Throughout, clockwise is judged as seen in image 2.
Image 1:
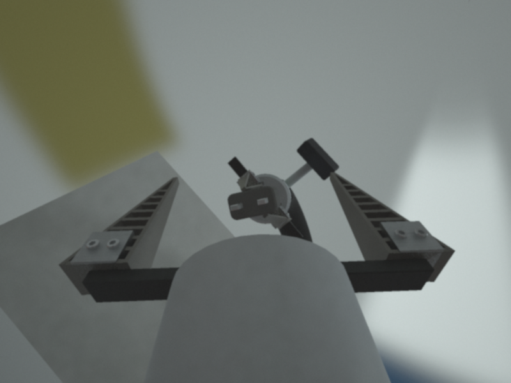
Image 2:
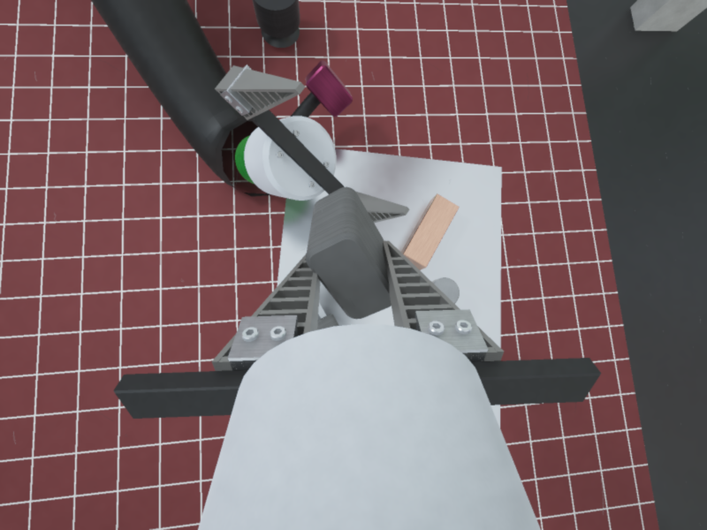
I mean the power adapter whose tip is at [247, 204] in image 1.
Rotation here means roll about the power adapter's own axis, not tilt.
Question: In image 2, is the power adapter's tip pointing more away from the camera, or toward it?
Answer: Away

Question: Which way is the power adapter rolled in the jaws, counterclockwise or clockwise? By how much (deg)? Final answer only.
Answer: Counterclockwise, 28°
